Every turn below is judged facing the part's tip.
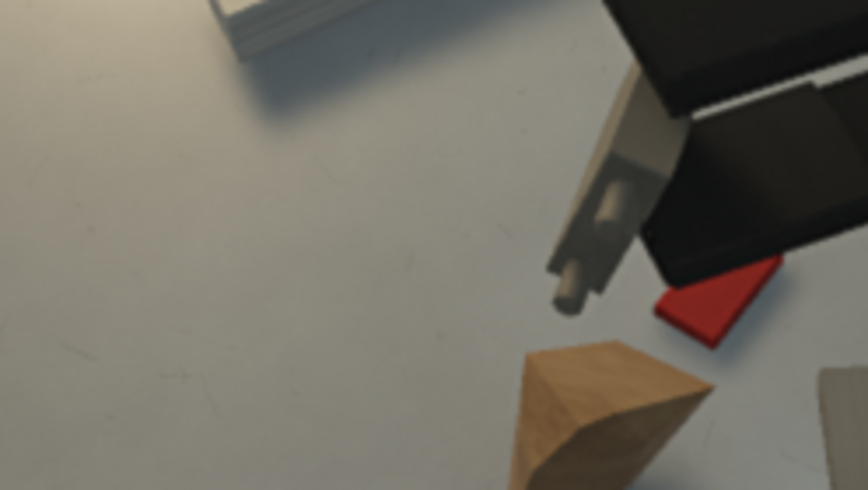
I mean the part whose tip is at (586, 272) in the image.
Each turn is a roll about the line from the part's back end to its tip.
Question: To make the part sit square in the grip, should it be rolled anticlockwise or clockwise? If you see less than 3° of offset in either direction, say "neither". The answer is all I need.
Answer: Anticlockwise
